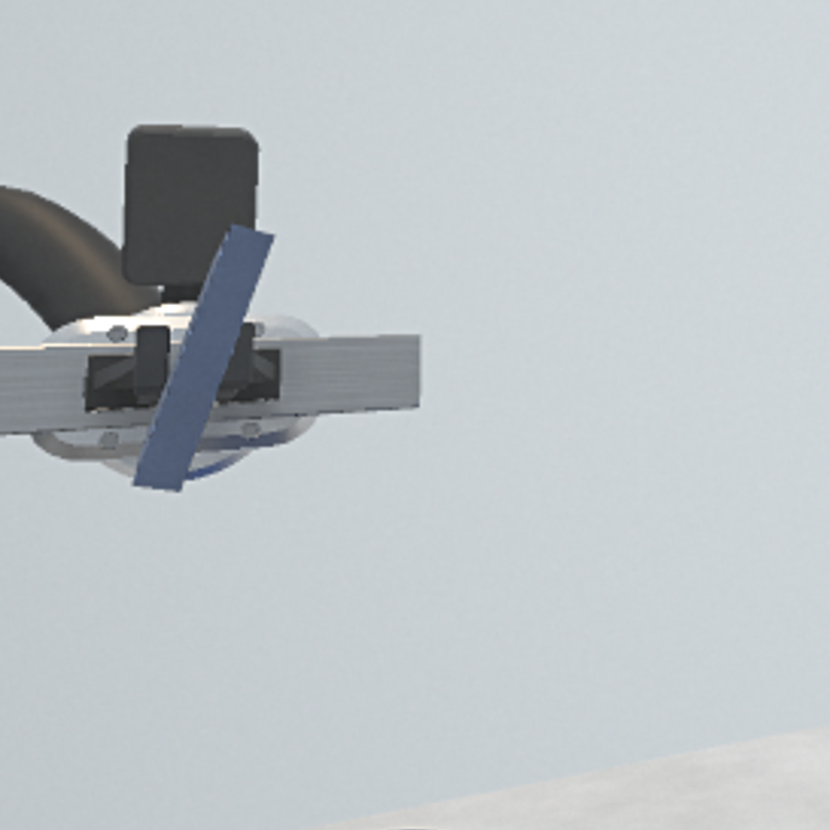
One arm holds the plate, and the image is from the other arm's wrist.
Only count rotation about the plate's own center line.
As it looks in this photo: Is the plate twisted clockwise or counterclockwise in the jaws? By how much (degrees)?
Clockwise, 15 degrees
